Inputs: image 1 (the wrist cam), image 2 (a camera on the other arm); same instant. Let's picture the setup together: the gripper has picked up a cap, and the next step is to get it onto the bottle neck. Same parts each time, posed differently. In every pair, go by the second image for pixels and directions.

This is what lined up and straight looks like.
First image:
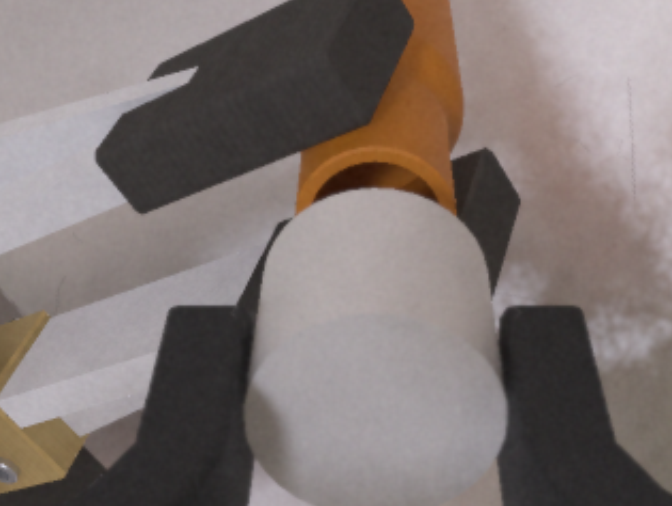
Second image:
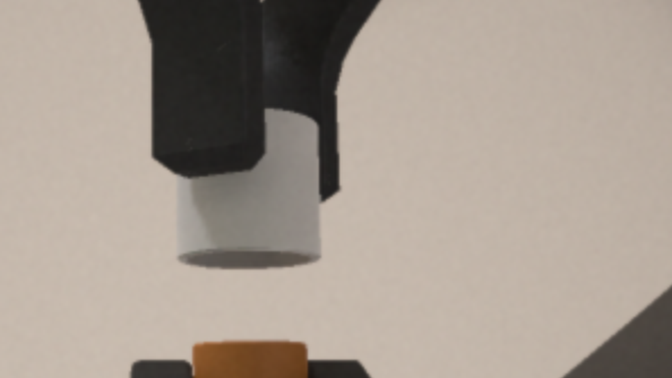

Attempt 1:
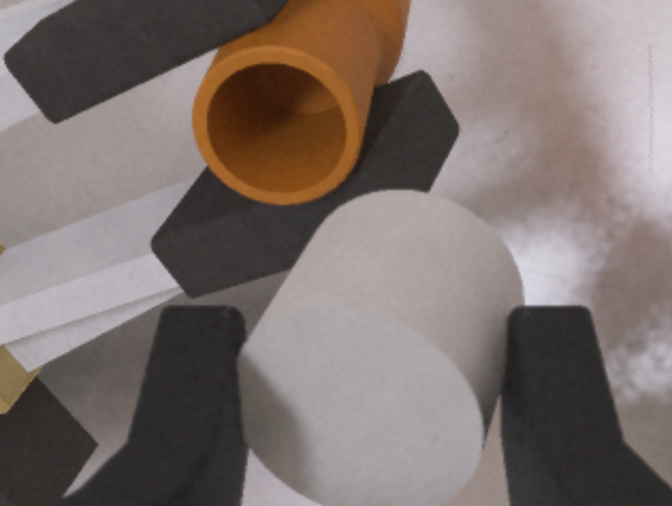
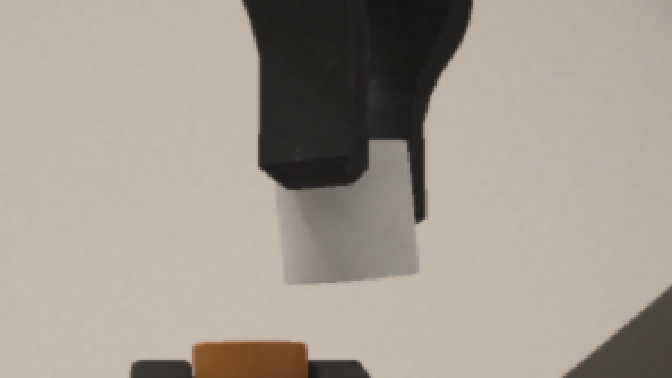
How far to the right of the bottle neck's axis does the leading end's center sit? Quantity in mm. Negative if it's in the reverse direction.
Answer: 15
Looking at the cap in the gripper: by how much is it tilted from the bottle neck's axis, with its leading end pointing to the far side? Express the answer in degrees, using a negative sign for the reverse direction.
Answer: 10
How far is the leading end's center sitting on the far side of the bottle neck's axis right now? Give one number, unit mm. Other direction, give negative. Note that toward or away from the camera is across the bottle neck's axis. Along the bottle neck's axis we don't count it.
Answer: 8
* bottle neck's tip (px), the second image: [249, 343]
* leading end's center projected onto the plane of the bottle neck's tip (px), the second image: [352, 345]

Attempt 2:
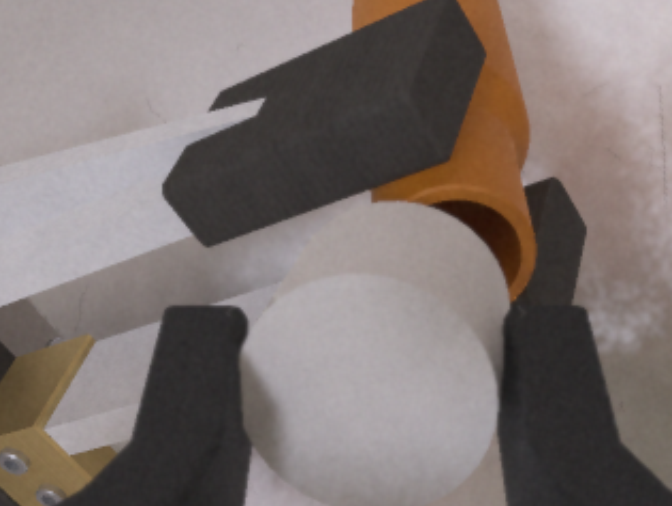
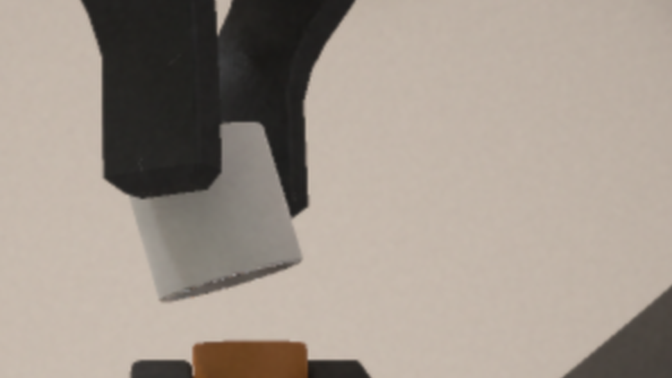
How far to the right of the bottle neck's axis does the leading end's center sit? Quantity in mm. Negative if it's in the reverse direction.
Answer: -2
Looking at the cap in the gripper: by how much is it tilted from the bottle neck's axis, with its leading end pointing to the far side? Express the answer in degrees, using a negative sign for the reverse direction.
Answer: 3
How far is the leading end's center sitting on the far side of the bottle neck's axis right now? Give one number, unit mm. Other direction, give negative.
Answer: -5
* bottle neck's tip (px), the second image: [249, 343]
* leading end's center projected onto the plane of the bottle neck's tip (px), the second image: [232, 341]
